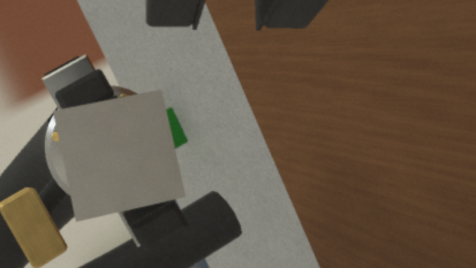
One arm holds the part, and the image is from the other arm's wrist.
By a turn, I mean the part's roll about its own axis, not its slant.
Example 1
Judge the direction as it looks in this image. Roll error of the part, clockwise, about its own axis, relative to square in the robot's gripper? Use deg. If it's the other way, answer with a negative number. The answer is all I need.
18
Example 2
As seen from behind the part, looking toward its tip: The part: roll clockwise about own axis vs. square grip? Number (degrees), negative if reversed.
-18
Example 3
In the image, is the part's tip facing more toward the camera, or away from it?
Toward
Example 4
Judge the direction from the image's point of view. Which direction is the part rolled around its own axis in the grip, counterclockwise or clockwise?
Clockwise
